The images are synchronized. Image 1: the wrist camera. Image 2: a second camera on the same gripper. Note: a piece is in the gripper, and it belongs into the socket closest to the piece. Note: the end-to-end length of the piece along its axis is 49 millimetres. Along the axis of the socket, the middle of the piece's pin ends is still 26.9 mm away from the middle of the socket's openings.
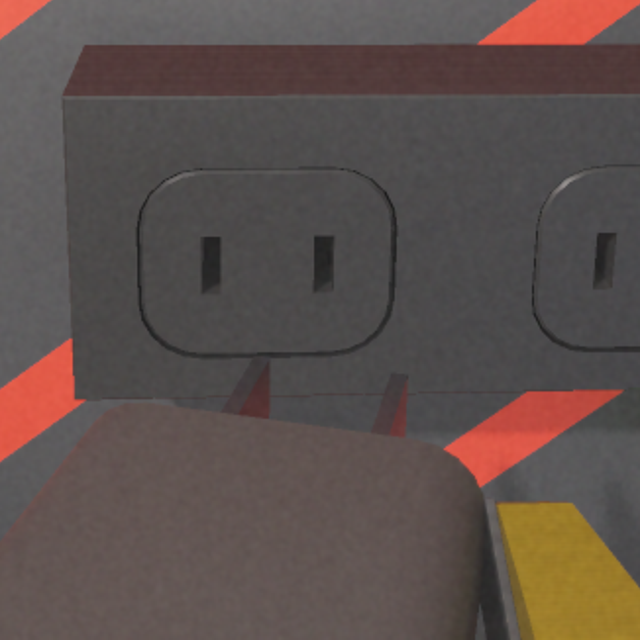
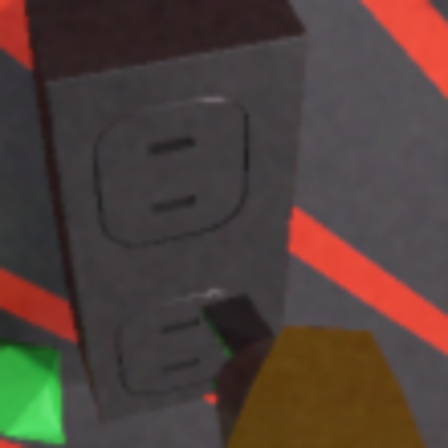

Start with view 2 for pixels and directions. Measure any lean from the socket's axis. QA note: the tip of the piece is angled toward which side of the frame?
Left
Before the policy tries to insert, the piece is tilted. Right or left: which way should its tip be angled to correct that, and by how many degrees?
Right, 7 degrees
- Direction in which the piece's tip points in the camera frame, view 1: [0.23, -0.21, 0.95]
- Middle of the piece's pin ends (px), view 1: (330, 394)
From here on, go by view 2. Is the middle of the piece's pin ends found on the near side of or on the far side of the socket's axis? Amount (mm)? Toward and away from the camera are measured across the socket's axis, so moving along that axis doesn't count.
Far side, 4.8 mm
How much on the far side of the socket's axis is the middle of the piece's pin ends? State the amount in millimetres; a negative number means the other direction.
+4.8
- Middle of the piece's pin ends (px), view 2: (227, 339)
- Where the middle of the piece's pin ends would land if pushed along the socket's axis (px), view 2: (172, 198)
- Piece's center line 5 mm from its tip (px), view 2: (241, 361)
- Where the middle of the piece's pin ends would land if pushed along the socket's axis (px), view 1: (311, 266)
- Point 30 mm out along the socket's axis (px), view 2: (237, 336)
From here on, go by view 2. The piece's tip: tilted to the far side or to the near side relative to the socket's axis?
Far side
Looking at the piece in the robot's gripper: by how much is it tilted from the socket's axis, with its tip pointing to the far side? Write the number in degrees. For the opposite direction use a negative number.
+15
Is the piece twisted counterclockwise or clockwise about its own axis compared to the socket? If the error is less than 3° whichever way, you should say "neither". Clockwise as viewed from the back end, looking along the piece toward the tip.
neither
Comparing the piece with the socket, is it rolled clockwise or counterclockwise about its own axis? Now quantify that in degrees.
0°
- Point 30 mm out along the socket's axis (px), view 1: (277, 412)
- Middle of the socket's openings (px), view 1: (267, 265)
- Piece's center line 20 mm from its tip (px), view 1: (276, 520)
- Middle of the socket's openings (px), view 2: (173, 176)
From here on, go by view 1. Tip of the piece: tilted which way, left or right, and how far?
16° to the right
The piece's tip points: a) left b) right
b
